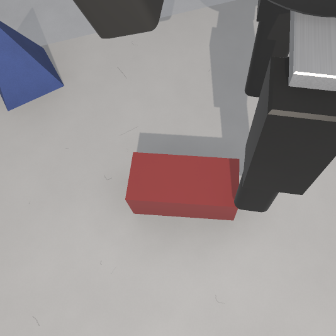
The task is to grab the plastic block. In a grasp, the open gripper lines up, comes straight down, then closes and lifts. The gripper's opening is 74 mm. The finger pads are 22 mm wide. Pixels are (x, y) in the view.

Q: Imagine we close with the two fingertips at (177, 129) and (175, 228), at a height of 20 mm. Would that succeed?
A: Yes
